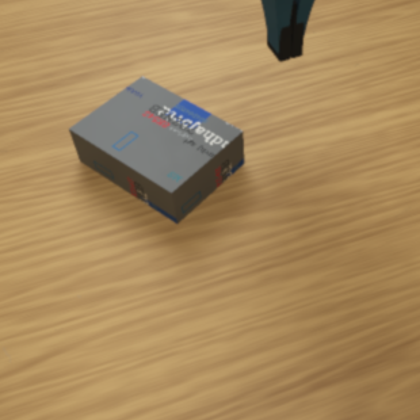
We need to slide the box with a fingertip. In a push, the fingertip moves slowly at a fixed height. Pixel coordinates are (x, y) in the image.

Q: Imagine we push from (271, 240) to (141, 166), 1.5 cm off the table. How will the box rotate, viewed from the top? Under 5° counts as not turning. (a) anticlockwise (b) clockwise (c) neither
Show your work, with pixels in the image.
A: In the image, it goes mostly left.
The center of mass is at (159, 146). Projected to the push's height, it's at (157, 139).
The push's line passes below the center of mass.
Pushing left, below the center of mass, turns it clockwise.
Answer: b
